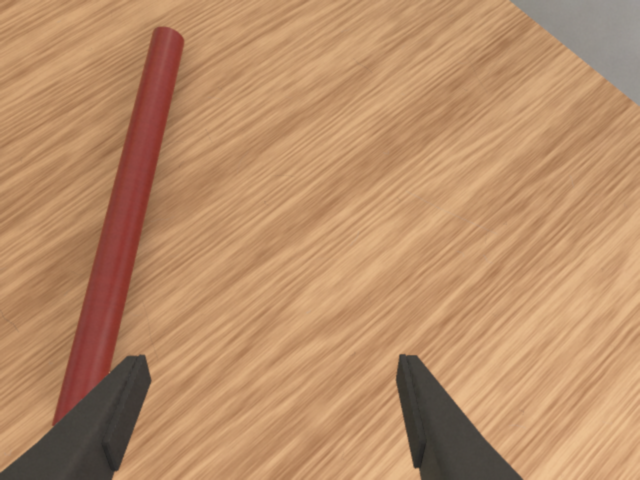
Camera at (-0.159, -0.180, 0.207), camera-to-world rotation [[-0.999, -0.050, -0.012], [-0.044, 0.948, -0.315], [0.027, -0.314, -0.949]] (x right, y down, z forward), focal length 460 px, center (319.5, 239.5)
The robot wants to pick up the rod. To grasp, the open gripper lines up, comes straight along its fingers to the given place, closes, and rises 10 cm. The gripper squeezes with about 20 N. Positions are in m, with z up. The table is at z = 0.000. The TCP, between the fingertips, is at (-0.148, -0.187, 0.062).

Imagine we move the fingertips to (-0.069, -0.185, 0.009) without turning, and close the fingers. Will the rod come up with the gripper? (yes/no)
yes

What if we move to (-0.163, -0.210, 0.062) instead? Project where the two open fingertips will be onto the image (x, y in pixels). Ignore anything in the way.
(206, 293) and (441, 293)

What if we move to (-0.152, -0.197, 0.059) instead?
(168, 334) and (406, 334)

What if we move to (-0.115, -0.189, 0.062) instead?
(39, 355) and (289, 355)

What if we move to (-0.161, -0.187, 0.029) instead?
(211, 373) and (412, 372)

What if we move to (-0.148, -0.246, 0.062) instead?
(176, 188) and (395, 190)

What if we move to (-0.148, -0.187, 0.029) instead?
(178, 371) and (380, 371)

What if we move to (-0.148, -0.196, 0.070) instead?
(145, 334) and (401, 334)
